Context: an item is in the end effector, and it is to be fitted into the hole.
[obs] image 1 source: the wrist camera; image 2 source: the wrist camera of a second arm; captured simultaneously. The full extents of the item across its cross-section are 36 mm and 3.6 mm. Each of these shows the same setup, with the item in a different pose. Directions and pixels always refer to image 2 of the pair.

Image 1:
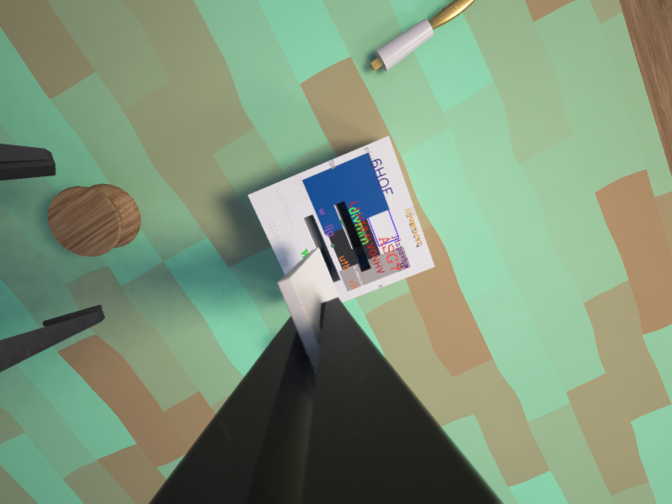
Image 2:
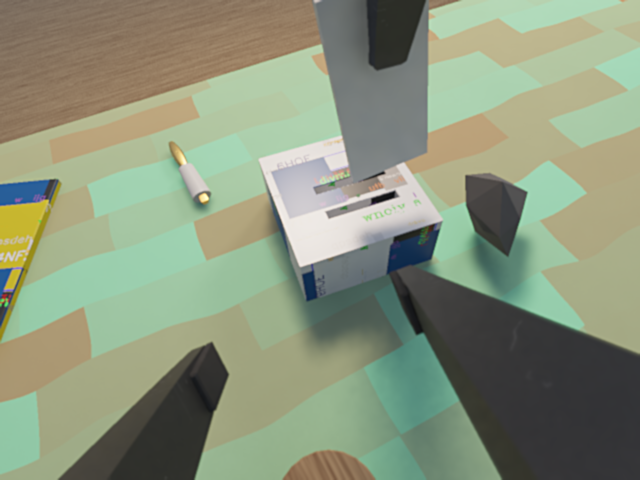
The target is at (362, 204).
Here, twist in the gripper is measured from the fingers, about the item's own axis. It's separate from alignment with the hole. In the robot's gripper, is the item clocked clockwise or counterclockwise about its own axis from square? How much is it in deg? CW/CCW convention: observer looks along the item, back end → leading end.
0.0°

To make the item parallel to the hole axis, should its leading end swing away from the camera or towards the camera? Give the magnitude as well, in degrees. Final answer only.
3.8° towards

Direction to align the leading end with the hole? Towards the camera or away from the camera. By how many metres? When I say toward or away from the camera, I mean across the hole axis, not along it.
0.0048 m towards

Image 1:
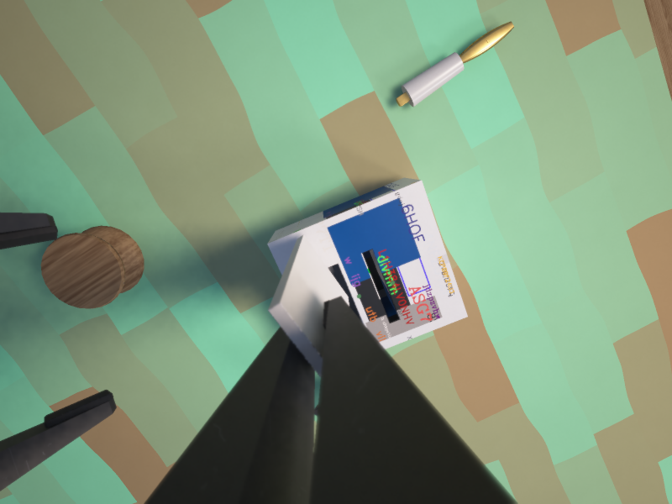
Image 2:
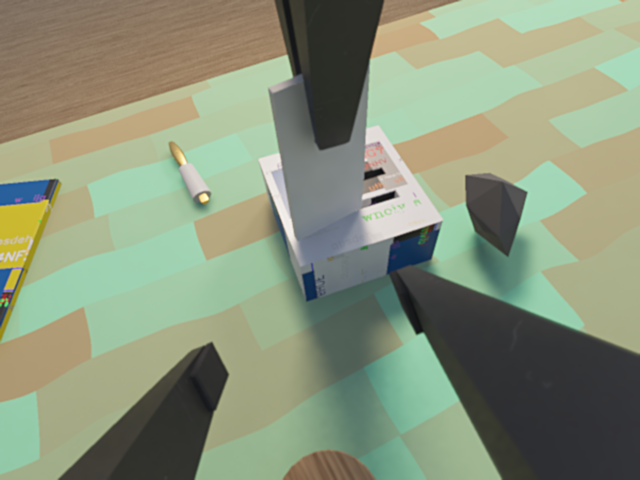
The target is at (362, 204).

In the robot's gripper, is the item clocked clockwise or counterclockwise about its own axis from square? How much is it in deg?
11.9° counterclockwise

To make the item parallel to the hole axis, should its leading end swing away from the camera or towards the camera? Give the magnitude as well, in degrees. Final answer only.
2.0° towards

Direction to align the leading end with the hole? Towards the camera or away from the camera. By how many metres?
0.0111 m away

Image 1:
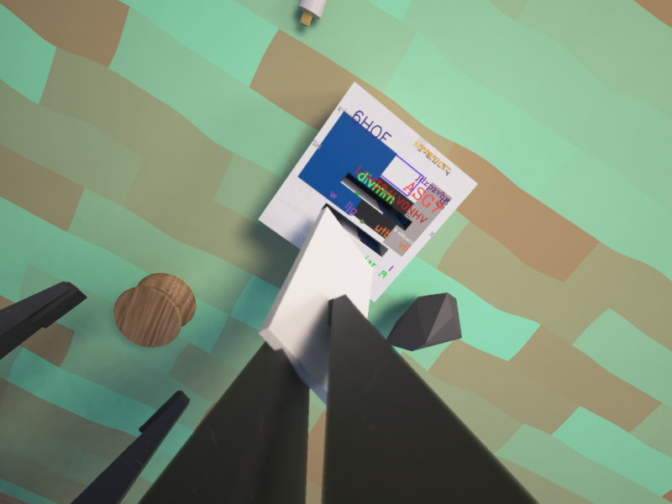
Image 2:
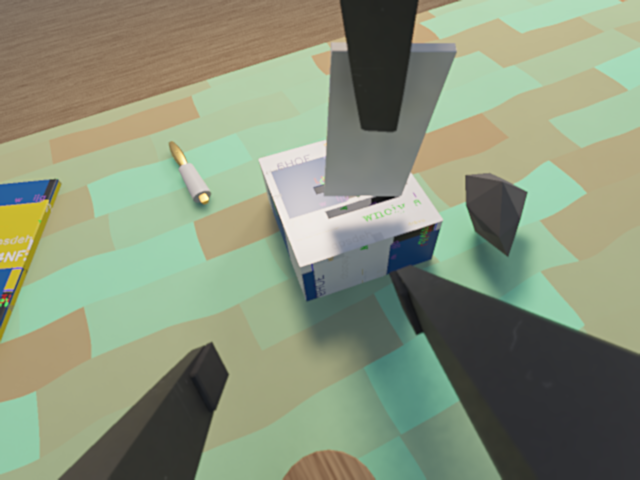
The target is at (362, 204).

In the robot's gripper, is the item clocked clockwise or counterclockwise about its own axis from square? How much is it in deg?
13.9° counterclockwise

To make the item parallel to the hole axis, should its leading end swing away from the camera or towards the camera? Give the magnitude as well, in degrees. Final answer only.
11.1° towards

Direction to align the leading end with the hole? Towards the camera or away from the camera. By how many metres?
0.0036 m away

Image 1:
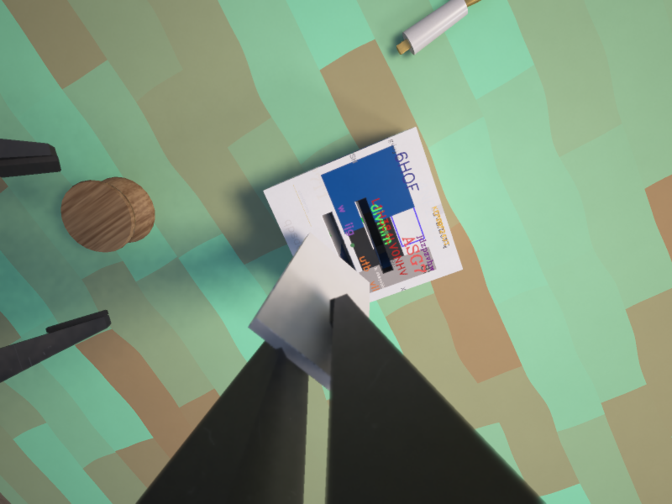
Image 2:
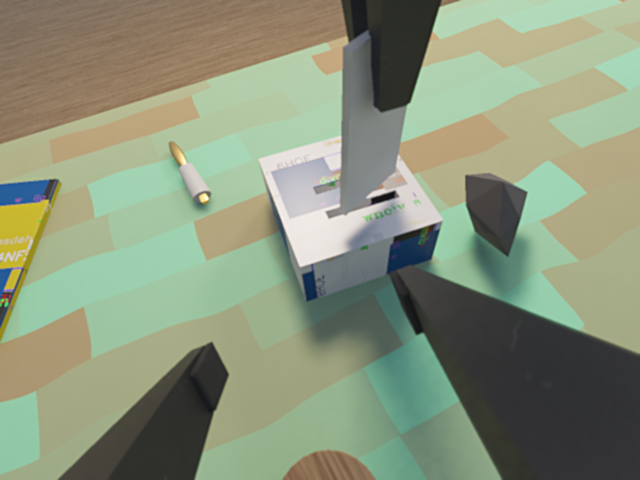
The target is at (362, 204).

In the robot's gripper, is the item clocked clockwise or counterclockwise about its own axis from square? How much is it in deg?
27.1° counterclockwise

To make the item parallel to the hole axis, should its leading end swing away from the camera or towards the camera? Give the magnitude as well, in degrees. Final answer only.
3.1° towards

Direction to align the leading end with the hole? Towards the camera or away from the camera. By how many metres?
0.0013 m away

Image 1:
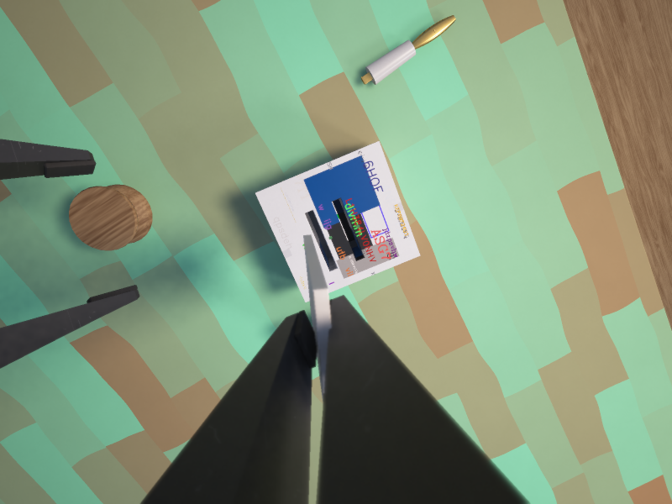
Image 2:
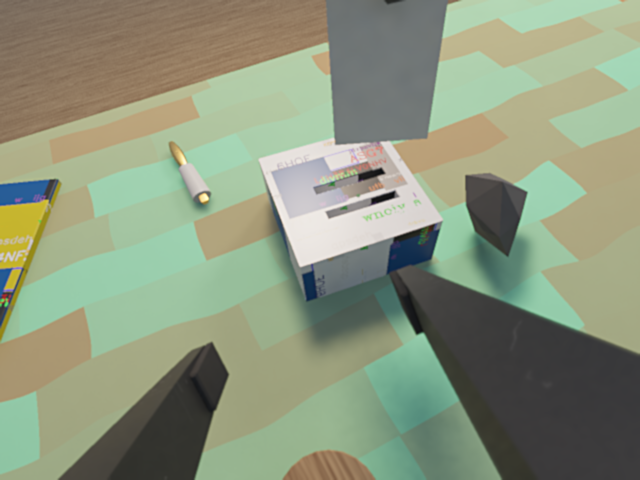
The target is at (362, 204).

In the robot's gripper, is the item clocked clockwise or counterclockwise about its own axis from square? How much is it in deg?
17.8° clockwise

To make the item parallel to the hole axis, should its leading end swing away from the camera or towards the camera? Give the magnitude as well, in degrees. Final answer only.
3.0° away

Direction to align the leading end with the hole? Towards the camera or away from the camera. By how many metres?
0.0057 m away
